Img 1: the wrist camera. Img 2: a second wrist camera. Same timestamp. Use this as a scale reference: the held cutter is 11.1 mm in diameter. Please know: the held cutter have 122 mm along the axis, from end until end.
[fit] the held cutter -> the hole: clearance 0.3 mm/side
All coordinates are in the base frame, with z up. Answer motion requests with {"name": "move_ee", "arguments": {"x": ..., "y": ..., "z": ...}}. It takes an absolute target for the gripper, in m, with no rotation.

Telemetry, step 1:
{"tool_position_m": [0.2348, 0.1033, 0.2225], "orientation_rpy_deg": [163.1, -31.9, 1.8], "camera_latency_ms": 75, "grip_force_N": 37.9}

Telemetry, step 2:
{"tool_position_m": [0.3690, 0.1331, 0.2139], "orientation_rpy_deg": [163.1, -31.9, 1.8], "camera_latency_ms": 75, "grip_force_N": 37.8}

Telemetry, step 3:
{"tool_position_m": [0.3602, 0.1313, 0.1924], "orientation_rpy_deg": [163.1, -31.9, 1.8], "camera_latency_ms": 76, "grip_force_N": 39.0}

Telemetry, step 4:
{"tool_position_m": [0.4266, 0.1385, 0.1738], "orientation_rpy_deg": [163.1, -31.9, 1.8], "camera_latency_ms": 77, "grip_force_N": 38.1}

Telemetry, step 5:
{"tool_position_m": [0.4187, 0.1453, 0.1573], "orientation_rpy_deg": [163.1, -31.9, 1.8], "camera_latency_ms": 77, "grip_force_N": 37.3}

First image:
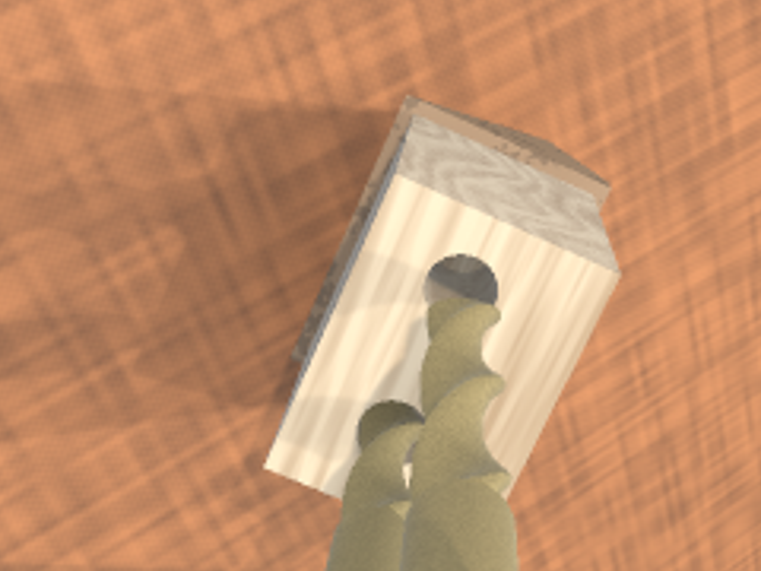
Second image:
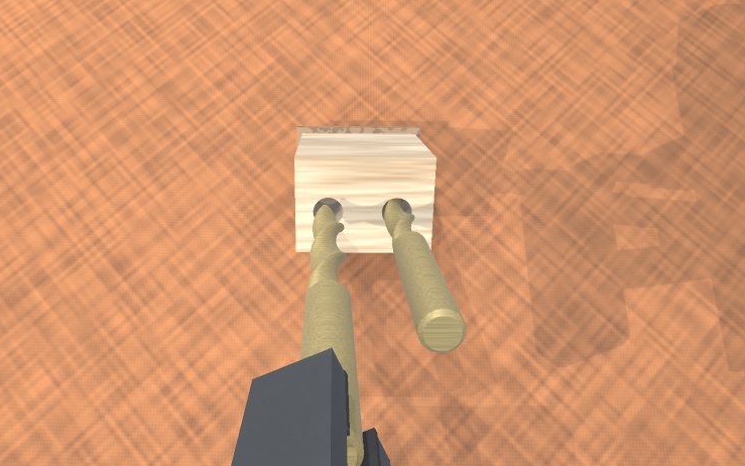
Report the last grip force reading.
37.3 N
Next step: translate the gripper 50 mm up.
{"name": "move_ee", "arguments": {"x": 0.4187, "y": 0.1453, "z": 0.2073}}
